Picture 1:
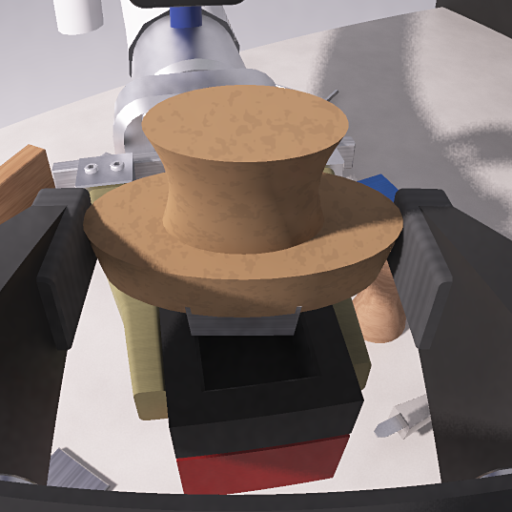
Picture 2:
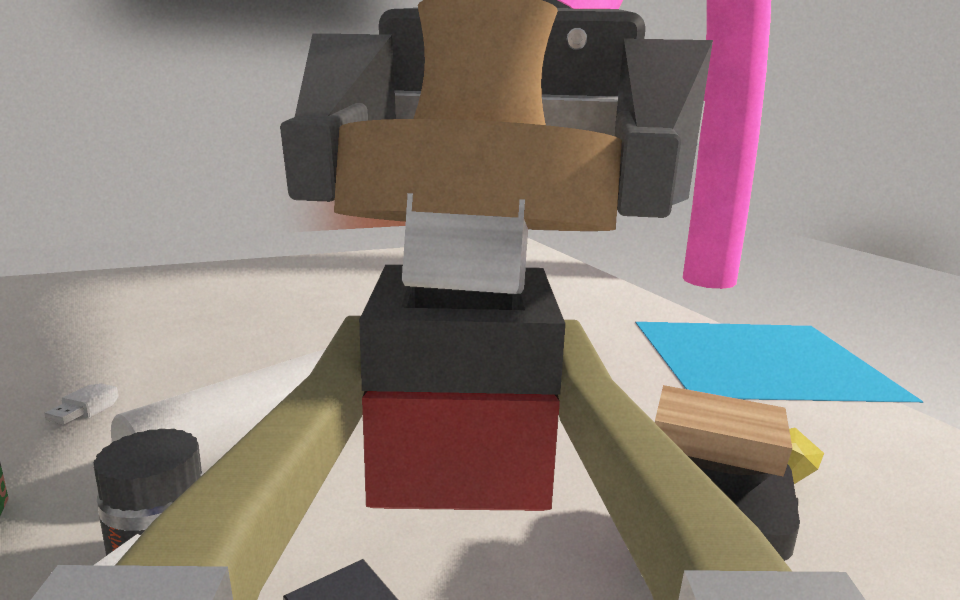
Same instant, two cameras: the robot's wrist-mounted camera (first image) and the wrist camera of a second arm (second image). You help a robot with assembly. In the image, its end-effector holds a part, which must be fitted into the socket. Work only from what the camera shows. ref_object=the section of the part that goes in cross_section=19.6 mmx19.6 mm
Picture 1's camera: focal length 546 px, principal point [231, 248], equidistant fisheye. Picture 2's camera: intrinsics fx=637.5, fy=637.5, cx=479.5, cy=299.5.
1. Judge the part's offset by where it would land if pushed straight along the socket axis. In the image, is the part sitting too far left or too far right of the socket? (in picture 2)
Right

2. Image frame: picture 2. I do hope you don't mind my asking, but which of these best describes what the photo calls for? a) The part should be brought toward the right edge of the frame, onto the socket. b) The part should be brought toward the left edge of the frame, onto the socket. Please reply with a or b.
b

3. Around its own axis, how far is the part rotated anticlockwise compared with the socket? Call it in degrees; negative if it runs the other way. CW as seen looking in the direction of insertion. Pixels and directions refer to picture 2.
-8.2

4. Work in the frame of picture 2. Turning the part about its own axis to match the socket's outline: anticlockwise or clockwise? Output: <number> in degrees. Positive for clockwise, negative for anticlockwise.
-8.2

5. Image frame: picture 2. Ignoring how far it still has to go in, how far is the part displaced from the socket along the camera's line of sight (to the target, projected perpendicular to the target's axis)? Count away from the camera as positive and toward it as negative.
-9 mm

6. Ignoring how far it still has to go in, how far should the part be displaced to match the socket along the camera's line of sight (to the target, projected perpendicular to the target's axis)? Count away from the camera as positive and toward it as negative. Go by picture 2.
+9 mm

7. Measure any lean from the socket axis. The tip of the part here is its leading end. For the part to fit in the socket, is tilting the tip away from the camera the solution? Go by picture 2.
Yes

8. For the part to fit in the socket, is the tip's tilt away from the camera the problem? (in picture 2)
No
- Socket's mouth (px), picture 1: [252, 336]
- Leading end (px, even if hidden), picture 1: [242, 291]
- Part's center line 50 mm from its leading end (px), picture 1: [245, 124]
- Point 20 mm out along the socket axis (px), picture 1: [255, 264]
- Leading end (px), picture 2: [467, 289]
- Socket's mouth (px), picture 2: [463, 290]
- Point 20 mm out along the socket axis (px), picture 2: [465, 188]
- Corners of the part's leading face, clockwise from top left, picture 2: [404, 285], [426, 286], [520, 293], [515, 293]
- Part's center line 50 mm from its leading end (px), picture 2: [486, 12]
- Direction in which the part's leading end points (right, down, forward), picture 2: [-0.07, 1.00, 0.02]
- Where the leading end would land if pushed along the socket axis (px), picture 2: [466, 305]
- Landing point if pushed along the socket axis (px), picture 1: [241, 300]
